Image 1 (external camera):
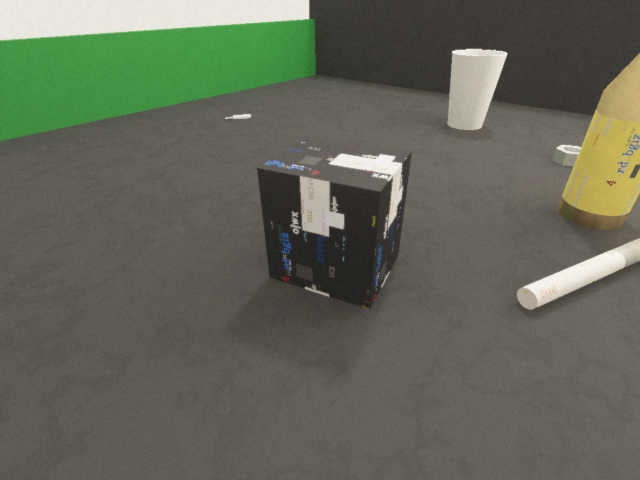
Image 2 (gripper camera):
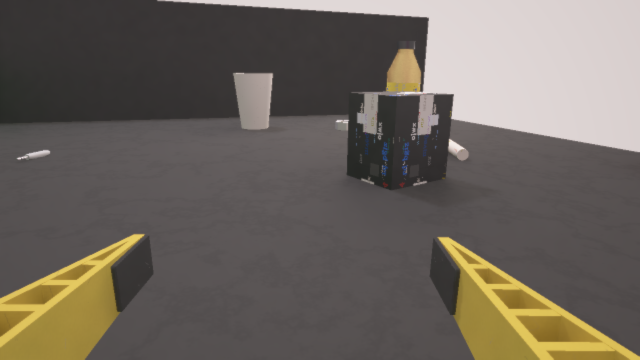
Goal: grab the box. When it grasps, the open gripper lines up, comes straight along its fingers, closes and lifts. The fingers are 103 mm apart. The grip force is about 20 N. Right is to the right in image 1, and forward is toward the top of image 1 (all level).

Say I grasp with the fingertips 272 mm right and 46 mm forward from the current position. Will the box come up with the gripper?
No
